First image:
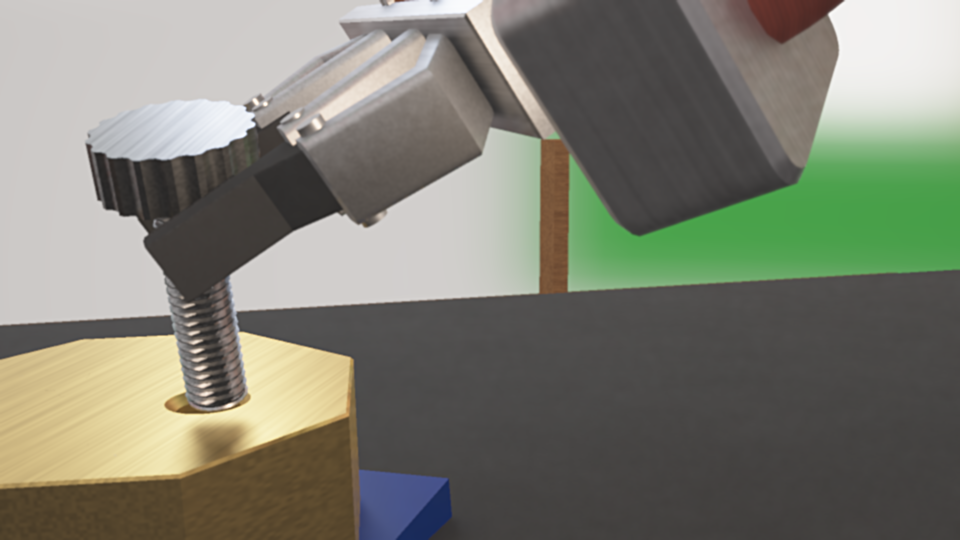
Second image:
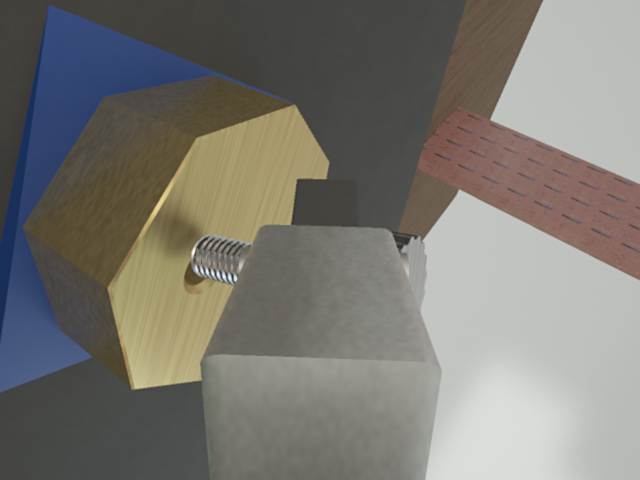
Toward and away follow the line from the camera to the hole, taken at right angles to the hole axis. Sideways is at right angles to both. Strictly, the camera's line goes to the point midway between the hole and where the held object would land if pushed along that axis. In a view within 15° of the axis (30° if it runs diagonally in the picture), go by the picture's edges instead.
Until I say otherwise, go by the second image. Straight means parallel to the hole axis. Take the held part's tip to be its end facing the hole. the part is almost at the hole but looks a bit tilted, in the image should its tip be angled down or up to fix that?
its tip should be angled up.
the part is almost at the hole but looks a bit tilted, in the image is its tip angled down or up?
its tip is angled down.
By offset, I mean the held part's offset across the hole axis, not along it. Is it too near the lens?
Yes
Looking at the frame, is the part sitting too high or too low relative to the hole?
Too high
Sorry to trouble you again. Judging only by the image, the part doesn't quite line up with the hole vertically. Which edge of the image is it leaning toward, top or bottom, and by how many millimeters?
Top, 3 mm
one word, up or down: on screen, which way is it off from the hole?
up
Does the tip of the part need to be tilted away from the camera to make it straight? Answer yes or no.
no
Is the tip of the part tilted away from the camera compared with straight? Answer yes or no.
yes
